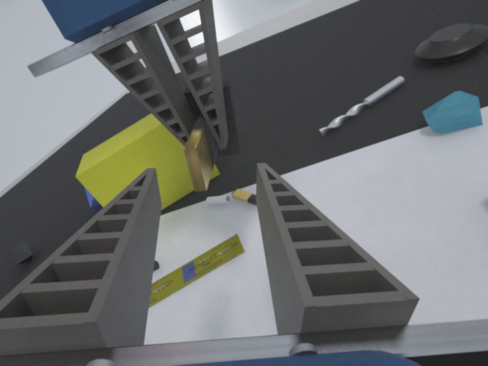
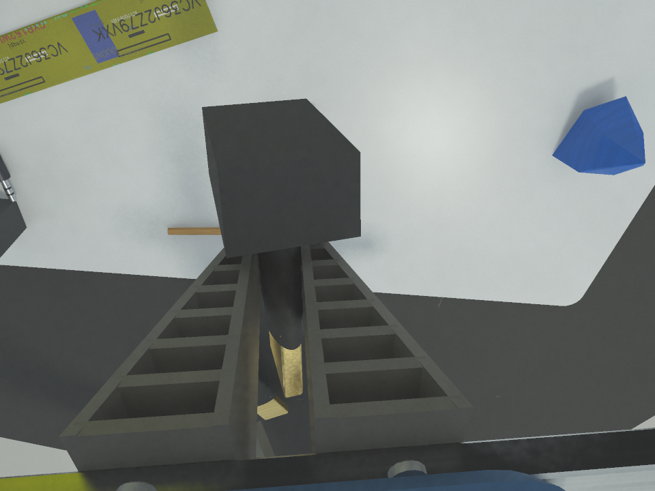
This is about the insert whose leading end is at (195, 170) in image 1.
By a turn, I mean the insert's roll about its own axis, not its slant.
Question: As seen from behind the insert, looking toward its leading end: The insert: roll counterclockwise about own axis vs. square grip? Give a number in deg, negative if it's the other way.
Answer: 12
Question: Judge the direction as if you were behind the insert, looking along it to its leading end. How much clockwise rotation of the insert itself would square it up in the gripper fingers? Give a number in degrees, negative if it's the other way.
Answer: 12
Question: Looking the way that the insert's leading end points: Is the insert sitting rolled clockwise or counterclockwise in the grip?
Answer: Counterclockwise
